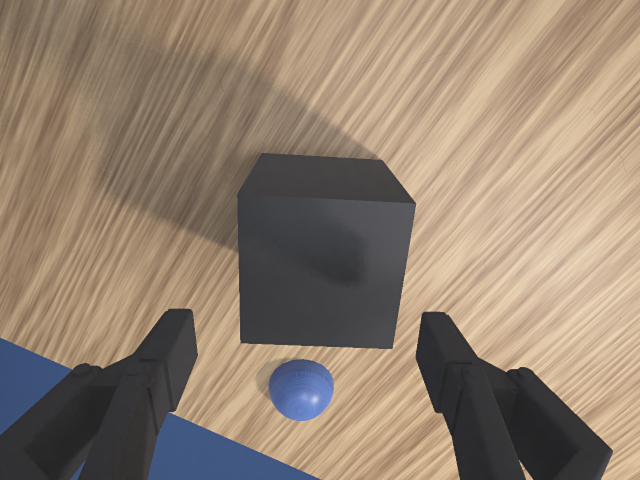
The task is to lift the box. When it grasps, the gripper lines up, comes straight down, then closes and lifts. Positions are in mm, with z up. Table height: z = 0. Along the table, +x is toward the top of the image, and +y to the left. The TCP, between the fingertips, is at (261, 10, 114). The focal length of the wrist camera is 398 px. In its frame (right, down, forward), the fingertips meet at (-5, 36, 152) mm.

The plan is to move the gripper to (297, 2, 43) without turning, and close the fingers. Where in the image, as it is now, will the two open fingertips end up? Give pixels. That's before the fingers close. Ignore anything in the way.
(239, 189) and (405, 192)

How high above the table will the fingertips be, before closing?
43 mm

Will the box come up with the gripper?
Yes

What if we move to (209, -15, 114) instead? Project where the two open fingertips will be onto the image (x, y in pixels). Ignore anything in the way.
(267, 432) and (462, 433)

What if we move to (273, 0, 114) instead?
(218, 305) and (447, 308)
